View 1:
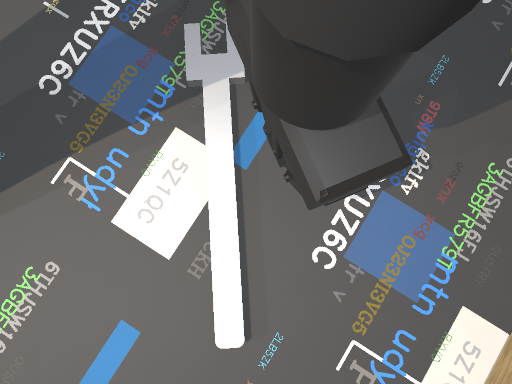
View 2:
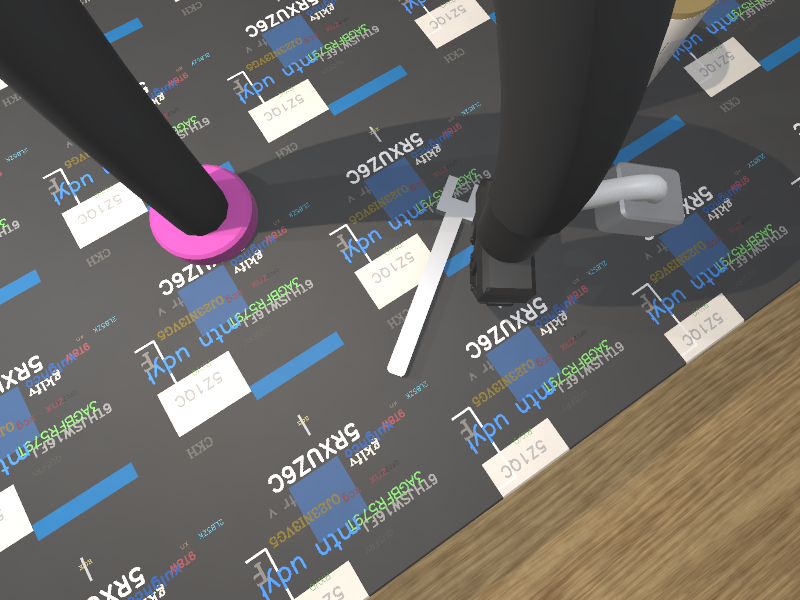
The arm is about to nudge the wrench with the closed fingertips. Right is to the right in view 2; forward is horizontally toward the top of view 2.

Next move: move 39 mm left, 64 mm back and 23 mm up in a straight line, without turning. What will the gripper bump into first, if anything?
Nothing
